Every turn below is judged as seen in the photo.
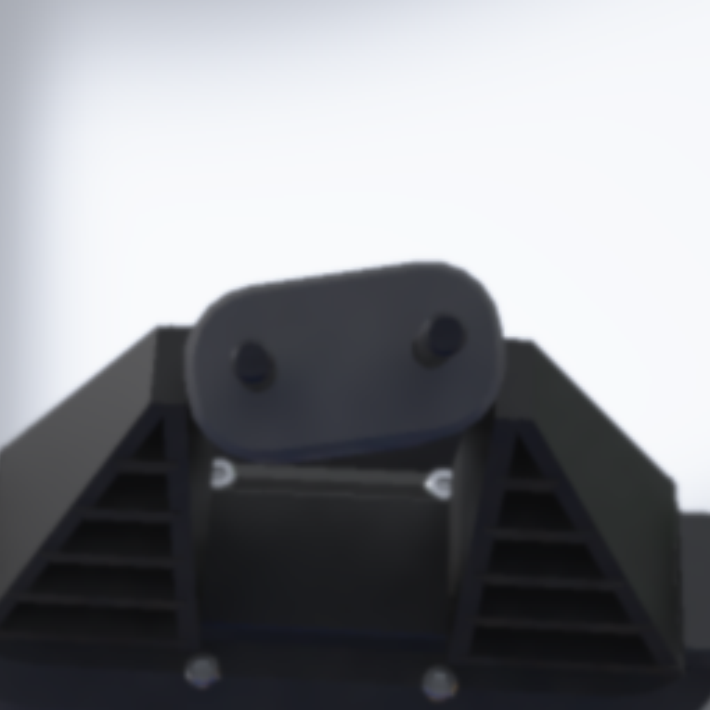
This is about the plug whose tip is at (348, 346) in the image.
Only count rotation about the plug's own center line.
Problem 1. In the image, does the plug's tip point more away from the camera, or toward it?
toward

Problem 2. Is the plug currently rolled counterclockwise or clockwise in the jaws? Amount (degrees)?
10.1° counterclockwise

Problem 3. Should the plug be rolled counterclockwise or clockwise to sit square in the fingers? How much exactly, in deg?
10.1° clockwise
